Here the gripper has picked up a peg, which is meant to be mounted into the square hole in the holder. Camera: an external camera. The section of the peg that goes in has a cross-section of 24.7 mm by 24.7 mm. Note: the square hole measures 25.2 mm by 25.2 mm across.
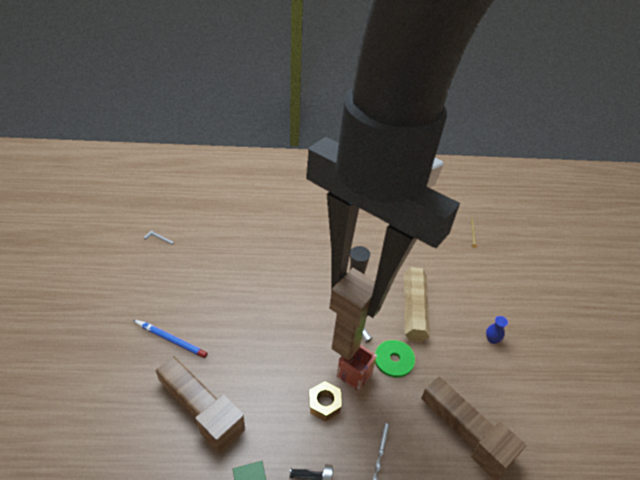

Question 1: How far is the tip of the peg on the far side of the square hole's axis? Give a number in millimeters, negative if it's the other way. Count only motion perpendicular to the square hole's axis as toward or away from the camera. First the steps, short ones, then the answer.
Leading end at (345, 347), square hole at (357, 357)
Gap along the axis ≈ 3.0 mm
Pushed straight in, it lands at (345, 348)
Its miss has a component of 6.5 px farther from the camera
Scale that way ≈ 0.79 px/mm
Offset = 6.5 / 0.79 = 8.2 mm
Answer: 8.2

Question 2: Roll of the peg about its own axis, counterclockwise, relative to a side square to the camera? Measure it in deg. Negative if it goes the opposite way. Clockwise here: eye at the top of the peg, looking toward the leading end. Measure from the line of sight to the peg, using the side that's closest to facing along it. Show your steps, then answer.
Across its leading end, its midline runs from (337, 341) to (354, 353)
Square to the camera, that would run from (335, 344) to (356, 349)
So it's rolled about 26° clockwise
Answer: -26

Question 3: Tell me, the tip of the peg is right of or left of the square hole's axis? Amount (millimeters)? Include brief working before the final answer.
Leading end at (345, 347), square hole at (357, 357)
Gap along the axis ≈ 3.0 mm
Pushed straight in, it lands at (345, 348)
Its miss has a component of 13.6 px left
Scale that way ≈ 0.92 px/mm
Offset = 13.6 / 0.92 = 14.8 mm
Answer: 14.8 mm left

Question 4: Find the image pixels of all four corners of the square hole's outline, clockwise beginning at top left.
(354, 343), (373, 355), (361, 372), (341, 359)

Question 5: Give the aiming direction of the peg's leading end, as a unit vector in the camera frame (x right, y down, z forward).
[-0.08, 0.67, 0.74]

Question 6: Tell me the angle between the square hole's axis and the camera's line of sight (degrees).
32

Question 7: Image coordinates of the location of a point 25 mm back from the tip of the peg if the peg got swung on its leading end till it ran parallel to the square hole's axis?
(347, 334)

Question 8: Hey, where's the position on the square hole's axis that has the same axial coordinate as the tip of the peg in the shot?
(358, 356)
